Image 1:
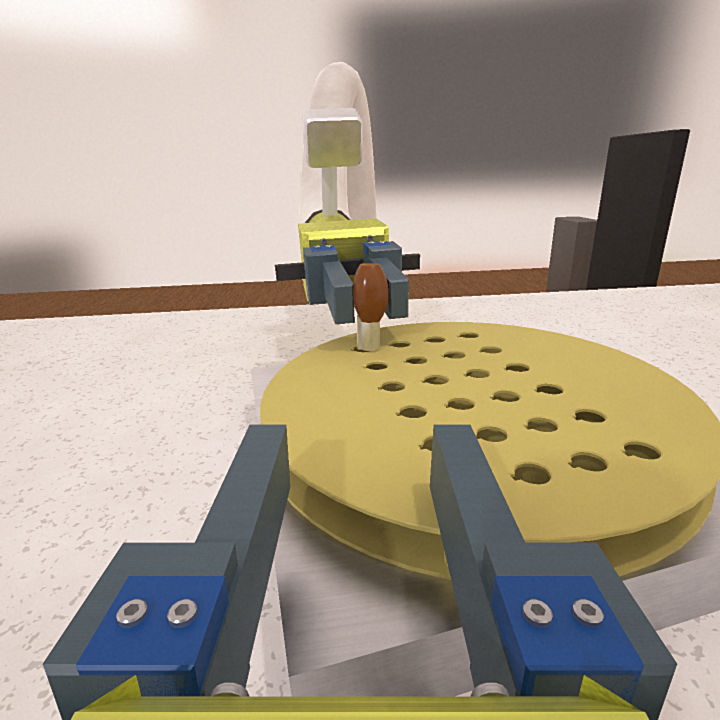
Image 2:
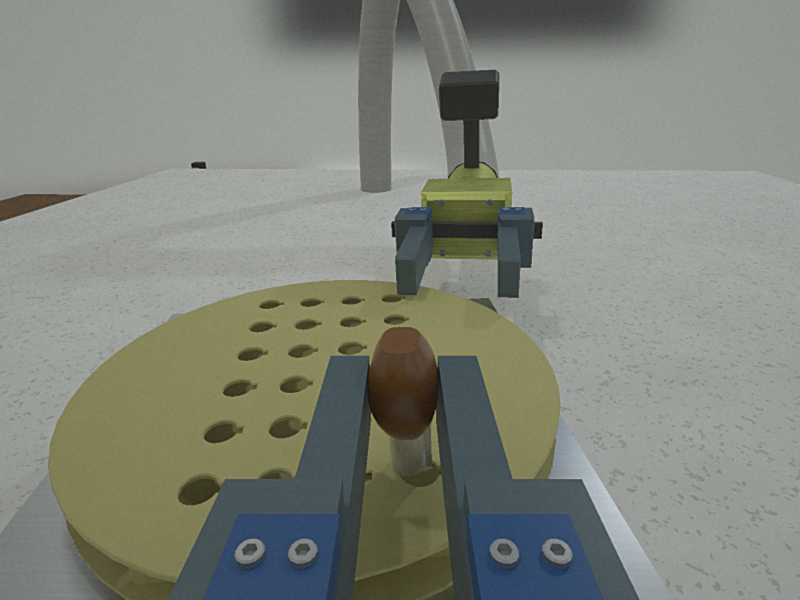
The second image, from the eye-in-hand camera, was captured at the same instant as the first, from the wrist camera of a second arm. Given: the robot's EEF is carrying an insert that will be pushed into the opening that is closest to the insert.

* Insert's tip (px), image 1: (370, 348)
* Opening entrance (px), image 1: (363, 348)
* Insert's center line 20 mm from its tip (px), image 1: (370, 315)
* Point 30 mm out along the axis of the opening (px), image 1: (362, 300)
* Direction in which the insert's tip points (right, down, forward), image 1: [0.01, 0.96, 0.29]
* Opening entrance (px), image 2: (419, 471)
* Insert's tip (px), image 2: (409, 462)
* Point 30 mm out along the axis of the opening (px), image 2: (419, 395)
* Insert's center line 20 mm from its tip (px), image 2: (405, 417)
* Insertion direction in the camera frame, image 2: [0.01, 0.92, 0.40]
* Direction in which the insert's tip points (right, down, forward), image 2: [0.05, 0.87, 0.48]
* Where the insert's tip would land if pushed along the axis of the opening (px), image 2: (409, 464)
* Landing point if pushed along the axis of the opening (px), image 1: (370, 349)
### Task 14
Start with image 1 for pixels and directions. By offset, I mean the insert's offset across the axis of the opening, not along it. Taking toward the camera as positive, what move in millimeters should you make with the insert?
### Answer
-3 mm
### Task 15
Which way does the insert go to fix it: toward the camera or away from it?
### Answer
Away from the camera, 3 mm.
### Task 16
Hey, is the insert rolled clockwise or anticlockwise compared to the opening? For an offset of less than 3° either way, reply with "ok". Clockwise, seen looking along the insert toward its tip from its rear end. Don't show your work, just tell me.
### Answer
Clockwise
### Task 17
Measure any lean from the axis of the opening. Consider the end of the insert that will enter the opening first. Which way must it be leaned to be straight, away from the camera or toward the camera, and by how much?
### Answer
Away from the camera, 6°
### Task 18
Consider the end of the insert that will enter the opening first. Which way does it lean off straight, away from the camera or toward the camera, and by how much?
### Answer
Toward the camera, 6°
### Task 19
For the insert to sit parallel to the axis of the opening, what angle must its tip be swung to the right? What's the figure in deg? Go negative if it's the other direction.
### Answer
1
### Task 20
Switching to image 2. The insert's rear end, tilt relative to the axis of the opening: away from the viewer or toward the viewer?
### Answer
Toward
